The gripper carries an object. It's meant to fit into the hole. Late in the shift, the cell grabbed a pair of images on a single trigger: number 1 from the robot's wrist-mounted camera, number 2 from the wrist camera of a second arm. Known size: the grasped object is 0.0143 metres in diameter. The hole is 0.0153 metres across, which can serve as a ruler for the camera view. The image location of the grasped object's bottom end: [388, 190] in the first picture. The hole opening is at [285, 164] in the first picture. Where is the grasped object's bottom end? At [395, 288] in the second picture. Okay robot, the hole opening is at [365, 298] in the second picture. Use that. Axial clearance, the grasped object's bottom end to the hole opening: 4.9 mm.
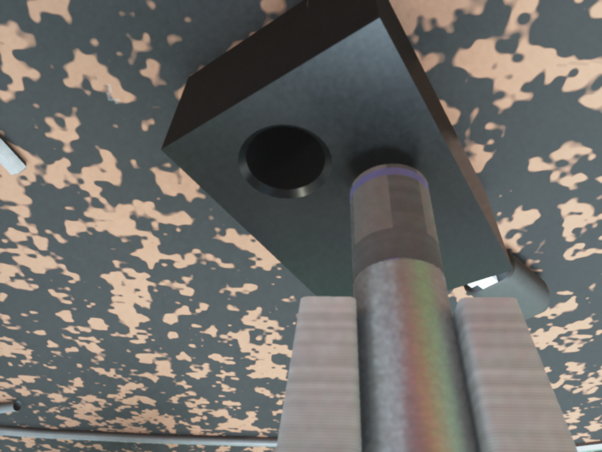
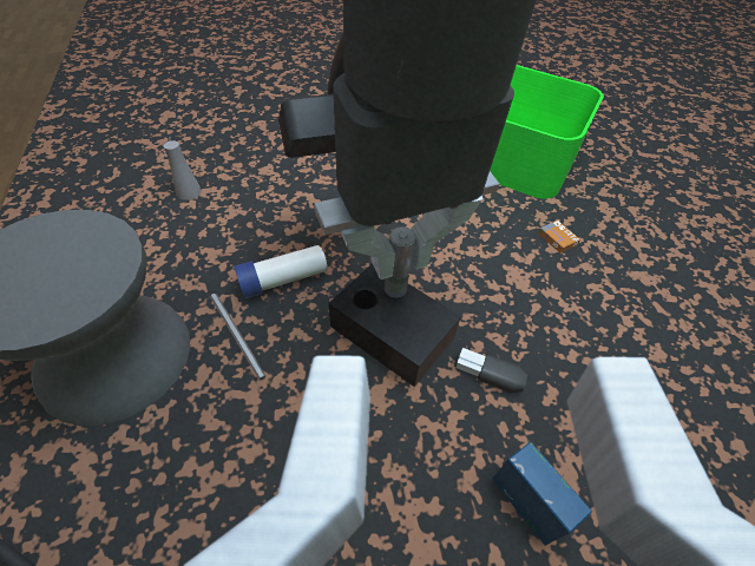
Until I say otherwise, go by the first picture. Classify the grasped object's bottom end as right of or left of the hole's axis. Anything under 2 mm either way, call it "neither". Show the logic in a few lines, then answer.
Leading end at [388, 190], hole at [285, 164]
Gap along the axis ≈ 4.9 mm
Pushed straight in, it lands at [385, 173]
Its miss has a component of 100.4 px right
Scale that way ≈ 5.23 px/mm
Offset = 100.4 / 5.23 = 19.2 mm
So: Right

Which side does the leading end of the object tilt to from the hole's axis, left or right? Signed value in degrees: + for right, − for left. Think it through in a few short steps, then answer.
Leading end at [388, 190]
30 mm back along its center line: [404, 339]
If it were straight, that would be at [409, 333]
The difference has a component of 3.7 px left
At about 7.07 px/mm, that's 3.7 / 7.07 = 0.5 mm
Its tail end leans asin(0.5 / 30) = 1° that way, so its leading end points right
So: +1

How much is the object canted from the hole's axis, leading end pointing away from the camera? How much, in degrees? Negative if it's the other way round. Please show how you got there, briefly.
Leading end at [388, 190]
30 mm back along its center line: [404, 339]
If it were straight, that would be at [409, 333]
The difference has a component of 7.0 px farther from the camera
At about 3.68 px/mm, that's 7.0 / 3.68 = 1.9 mm
Its tail end leans asin(1.9 / 30) = 4° that way, so its leading end points closer to the camera
So: -4

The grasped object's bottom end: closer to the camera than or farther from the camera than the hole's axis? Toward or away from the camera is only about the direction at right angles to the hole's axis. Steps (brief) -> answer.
The first picture: leading end at [388, 190], hole at [285, 164]
The second picture: leading end at [395, 288], hole at [365, 298]
Let g be the gap along the axis, d the offset away from the first picture's camera, and s the offset to the right in the first picture
s ≈ 19.2 mm
In the first picture it looks 3.2 mm out along the axis: 0.63 g + 0.77 d - 0.13 s = 3.2
In the second picture it looks 6.5 mm out along the axis: 0.61 g - 0.73 d + 0.31 s = 6.5
Solving: g = 4.9 mm, d = 3.4 mm
So: Farther
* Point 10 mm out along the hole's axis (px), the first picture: [282, 200]
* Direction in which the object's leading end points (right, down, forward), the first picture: [0.04, -0.77, 0.64]
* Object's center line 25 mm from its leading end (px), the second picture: [398, 264]
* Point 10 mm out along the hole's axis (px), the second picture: [365, 288]
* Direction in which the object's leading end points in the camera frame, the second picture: [-0.04, 0.57, 0.82]
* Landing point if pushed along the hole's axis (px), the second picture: [394, 293]

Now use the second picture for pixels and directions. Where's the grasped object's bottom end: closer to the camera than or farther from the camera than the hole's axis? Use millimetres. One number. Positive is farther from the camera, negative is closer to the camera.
+5.4

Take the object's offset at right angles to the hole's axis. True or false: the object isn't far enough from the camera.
False
